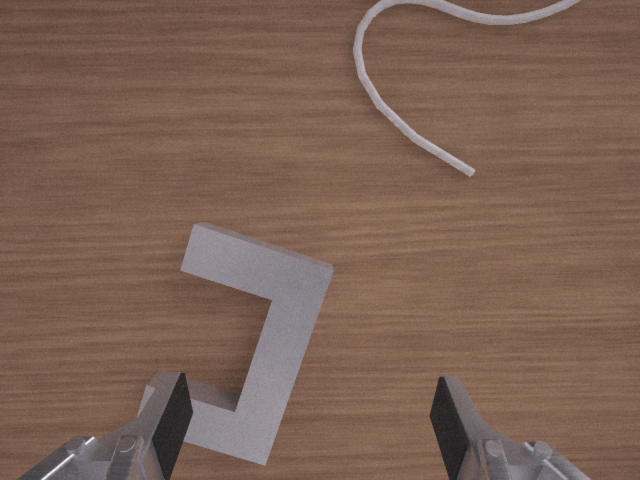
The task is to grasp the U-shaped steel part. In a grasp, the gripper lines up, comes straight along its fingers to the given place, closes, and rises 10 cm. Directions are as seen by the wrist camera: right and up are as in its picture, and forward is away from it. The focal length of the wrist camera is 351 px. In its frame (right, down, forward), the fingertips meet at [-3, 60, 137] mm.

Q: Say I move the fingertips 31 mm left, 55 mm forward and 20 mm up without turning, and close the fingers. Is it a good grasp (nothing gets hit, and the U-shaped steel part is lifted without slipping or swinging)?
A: Yes
